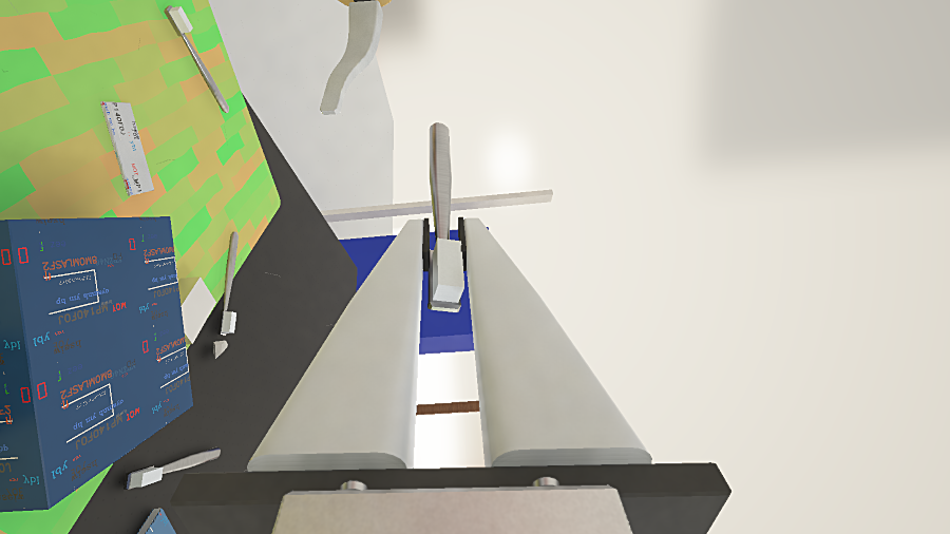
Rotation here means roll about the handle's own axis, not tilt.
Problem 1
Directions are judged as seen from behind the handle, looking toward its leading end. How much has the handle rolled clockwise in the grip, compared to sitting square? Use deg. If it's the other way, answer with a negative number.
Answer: 13
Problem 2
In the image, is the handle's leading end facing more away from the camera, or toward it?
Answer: away
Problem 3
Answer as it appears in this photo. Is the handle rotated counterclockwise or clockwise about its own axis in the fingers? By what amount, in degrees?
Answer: clockwise, 13°
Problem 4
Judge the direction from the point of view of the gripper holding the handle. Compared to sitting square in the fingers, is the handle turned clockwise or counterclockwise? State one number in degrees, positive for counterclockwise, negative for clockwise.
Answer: -13
